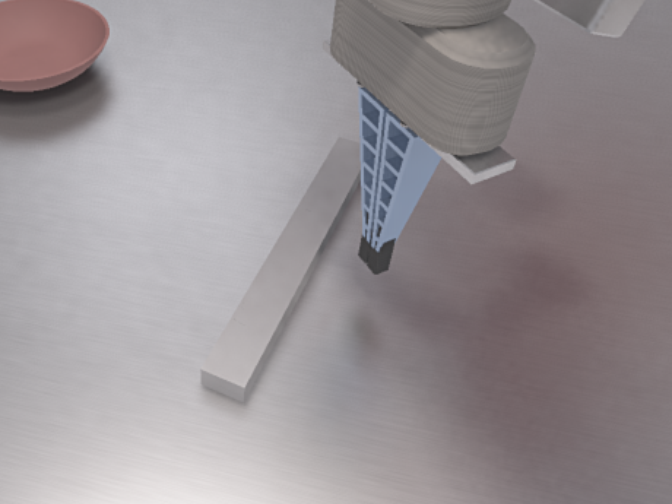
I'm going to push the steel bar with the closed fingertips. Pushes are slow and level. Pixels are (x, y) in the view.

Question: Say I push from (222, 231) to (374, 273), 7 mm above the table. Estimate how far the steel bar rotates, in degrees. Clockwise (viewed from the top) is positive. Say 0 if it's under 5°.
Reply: -34
